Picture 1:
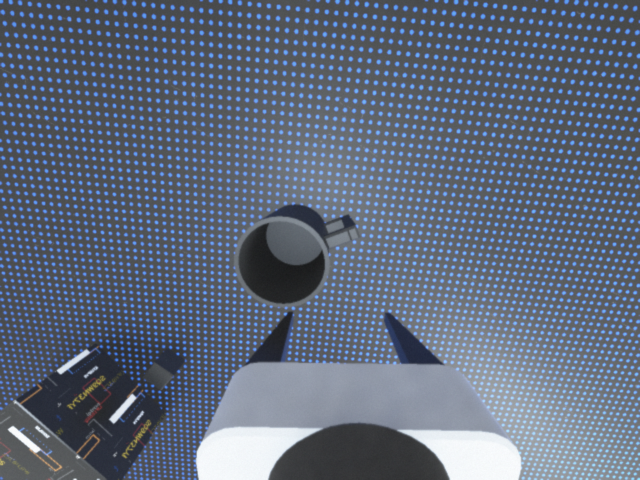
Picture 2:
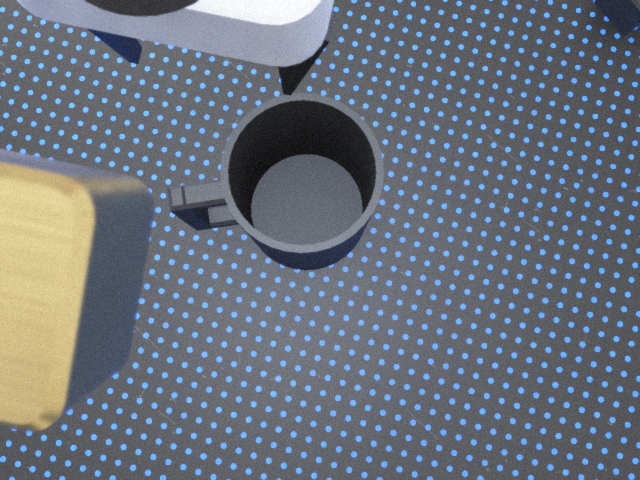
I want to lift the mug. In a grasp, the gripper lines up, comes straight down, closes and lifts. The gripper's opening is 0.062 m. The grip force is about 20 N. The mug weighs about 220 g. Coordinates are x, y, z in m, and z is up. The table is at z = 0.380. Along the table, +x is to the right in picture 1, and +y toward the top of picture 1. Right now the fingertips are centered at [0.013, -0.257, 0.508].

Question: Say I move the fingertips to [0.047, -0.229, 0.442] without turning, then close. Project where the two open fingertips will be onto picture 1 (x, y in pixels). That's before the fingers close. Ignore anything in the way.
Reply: [338, 251] and [406, 251]

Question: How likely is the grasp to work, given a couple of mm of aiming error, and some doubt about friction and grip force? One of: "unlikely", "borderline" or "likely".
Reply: unlikely

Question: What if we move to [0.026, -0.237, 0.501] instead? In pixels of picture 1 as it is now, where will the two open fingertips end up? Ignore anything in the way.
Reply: [312, 285] and [402, 286]

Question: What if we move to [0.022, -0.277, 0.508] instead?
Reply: [306, 341] and [394, 342]

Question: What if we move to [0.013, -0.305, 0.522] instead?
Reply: [292, 391] and [384, 392]

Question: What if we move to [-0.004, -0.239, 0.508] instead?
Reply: [266, 291] and [359, 292]
